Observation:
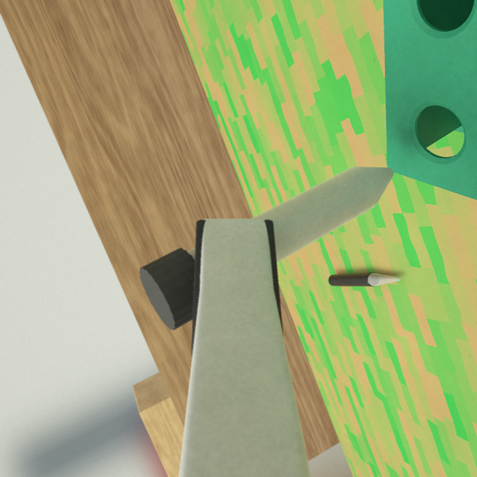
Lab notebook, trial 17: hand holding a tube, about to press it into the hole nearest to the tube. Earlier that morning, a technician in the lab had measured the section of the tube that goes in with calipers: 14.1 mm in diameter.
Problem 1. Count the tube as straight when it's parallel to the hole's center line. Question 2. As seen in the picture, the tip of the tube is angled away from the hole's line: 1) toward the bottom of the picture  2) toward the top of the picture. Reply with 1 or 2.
1
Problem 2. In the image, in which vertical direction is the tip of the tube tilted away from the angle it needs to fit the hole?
Down
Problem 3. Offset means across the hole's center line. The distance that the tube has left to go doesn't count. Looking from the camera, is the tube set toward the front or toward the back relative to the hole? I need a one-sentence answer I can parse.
It is set toward the back.
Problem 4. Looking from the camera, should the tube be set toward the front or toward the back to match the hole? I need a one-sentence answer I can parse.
It should be set toward the front.
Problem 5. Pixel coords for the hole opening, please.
(436, 133)
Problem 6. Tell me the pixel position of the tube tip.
(389, 172)
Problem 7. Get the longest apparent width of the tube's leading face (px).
11 px
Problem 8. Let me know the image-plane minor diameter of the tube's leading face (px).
8 px
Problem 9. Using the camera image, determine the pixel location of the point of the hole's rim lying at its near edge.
(456, 120)
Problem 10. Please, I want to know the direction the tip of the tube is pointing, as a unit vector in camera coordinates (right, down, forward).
[0.81, -0.43, 0.40]
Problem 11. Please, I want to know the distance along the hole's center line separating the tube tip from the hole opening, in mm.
12.1 mm
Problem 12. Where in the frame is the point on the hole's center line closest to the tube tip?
(410, 149)
